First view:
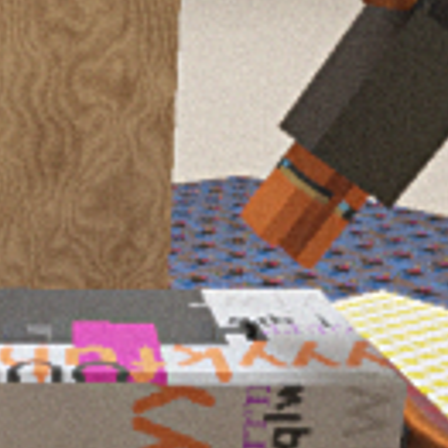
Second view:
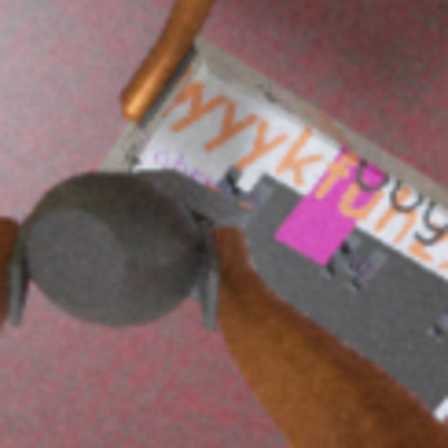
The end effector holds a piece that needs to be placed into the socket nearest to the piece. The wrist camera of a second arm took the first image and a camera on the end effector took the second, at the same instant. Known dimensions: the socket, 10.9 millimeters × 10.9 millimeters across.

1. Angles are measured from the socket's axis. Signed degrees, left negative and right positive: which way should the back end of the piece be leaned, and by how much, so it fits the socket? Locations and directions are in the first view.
-33.3°
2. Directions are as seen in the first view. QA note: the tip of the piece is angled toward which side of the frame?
Left
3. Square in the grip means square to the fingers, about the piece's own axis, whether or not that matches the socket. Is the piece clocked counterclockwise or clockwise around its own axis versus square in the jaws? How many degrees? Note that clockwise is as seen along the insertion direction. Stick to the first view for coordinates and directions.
24.6° clockwise
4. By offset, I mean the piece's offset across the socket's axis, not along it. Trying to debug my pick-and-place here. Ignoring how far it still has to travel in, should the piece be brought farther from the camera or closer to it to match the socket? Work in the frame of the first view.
Closer
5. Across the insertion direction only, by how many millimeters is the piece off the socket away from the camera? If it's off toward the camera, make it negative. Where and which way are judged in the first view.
+3 mm
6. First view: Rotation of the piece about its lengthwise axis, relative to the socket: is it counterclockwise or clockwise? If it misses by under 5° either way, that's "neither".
Counterclockwise
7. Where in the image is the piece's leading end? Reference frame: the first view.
x=273, y=242
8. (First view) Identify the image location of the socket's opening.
x=229, y=330
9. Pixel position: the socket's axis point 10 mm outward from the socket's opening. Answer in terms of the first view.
x=233, y=269
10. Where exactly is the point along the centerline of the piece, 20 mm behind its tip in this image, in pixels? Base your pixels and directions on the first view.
x=356, y=135
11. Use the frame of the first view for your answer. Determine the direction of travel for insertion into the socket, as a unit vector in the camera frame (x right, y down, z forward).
[-0.01, 0.95, 0.32]
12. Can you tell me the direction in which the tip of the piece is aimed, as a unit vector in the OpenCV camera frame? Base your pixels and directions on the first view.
[-0.56, 0.77, 0.31]
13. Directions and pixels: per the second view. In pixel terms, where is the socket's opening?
x=237, y=197
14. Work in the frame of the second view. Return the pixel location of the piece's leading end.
x=218, y=219
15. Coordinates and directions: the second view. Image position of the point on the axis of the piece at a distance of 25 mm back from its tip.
x=174, y=231
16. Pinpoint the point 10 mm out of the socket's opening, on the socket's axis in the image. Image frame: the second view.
x=246, y=219
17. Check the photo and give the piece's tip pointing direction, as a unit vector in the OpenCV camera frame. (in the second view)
[0.36, -0.03, 0.93]
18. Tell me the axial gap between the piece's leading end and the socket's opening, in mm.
14
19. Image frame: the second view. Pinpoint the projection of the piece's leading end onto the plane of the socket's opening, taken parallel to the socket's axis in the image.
x=208, y=188
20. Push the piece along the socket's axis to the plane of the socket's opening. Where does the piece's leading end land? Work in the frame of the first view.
x=267, y=327
